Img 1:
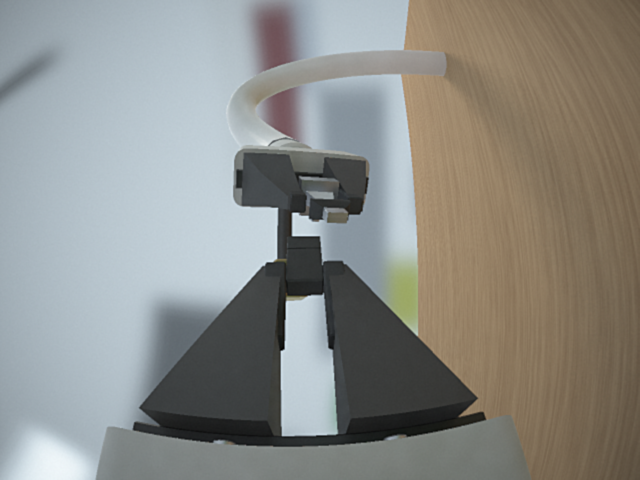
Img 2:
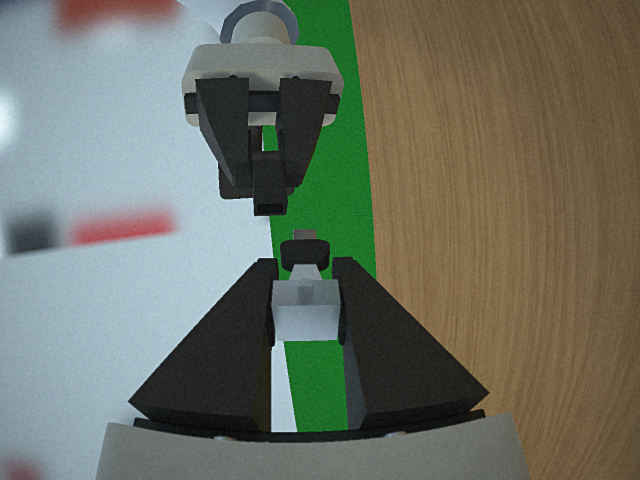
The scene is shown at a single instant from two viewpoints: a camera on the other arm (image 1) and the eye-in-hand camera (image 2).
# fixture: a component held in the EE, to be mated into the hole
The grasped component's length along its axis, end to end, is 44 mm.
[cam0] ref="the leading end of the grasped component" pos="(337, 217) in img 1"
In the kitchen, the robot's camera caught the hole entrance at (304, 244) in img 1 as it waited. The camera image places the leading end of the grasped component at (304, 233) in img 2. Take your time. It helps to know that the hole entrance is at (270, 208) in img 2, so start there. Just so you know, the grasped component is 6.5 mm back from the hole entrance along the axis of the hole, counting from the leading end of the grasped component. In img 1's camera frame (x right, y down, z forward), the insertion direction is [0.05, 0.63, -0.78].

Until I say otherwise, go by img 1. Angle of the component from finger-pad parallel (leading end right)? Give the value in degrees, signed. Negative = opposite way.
0

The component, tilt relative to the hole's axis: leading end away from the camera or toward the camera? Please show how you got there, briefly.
Leading end at (337, 217)
30 mm back along its center line: (321, 200)
If it were straight, that would be at (331, 182)
The difference has a component of 15.0 px away from the camera
At about 1.76 px/mm, that's 15.0 / 1.76 = 8.5 mm
Its back end leans asin(8.5 / 30) = 16° that way, so its leading end points toward the camera
Final answer: toward

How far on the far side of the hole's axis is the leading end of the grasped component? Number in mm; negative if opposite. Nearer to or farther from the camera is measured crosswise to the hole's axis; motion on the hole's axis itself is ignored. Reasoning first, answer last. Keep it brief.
Leading end at (337, 217), hole at (304, 244)
Gap along the axis ≈ 6.5 mm
Pushed straight in, it lands at (339, 227)
Its miss has a component of 14.0 px toward the camera
Scale that way ≈ 1.99 px/mm
Offset = 14.0 / 1.99 = 7.0 mm
Final answer: -7.0

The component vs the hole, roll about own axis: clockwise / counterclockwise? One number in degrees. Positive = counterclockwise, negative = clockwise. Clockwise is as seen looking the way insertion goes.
7

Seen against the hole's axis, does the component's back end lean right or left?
left

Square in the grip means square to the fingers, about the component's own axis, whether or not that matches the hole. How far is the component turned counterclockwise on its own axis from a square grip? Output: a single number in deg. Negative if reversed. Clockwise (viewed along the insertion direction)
0
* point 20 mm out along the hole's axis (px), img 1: (303, 216)
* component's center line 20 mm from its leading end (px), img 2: (305, 268)
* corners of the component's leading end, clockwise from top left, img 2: (293, 229), (315, 228), (315, 237), (294, 237)
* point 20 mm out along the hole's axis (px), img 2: (274, 253)
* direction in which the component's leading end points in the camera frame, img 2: [-0.05, -0.64, 0.77]
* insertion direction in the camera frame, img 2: [-0.16, -0.84, 0.52]
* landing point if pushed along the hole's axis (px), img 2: (302, 220)

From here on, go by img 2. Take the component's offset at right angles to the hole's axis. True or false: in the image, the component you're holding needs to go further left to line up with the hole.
True

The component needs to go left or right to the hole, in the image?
Left
